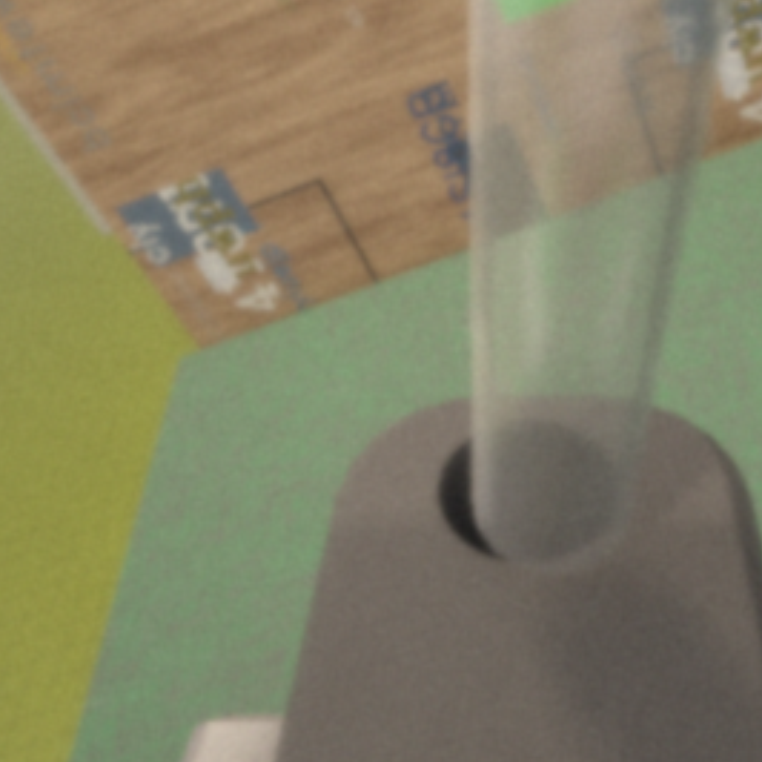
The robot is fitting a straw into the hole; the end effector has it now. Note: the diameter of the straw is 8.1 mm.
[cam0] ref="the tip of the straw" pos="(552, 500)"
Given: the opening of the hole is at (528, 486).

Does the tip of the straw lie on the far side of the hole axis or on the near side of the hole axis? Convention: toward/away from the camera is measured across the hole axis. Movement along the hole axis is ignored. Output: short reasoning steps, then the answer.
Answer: Tip at (552, 500), hole at (528, 486)
Gap along the axis ≈ 3.3 mm
Pushed straight in, it lands at (552, 541)
Its miss has a component of 55.4 px to the near side
Scale that way ≈ 14.49 px/mm
Offset = 55.4 / 14.49 = 3.8 mm
Answer: Near side
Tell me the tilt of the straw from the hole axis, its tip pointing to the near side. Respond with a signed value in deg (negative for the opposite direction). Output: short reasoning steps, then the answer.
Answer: If it were straight, the straw would be seen about 40° from end-on
It's seen about 32° from end-on
Its tail end leans 40 - 32 = 8° to the near side, so its tip points to the far side
Answer: -8
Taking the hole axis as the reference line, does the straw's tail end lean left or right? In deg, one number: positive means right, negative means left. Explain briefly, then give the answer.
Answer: Tip at (552, 500)
20 mm back along its center line: (579, 210)
If it were straight, that would be at (556, 169)
The difference has a component of 21.4 px right
At about 25.47 px/mm, that's 21.4 / 25.47 = 0.8 mm
Its tail end leans asin(0.8 / 20) = 2° that way, so its tip points left
Answer: +2
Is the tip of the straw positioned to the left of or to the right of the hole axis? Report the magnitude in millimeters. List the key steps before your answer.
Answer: Tip at (552, 500), hole at (528, 486)
Gap along the axis ≈ 3.3 mm
Pushed straight in, it lands at (552, 541)
Its miss has a component of 24.1 px right
Scale that way ≈ 17.88 px/mm
Offset = 24.1 / 17.88 = 1.3 mm
Answer: Right, 1.3 mm
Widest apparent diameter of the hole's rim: 181 px
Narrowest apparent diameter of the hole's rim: 142 px
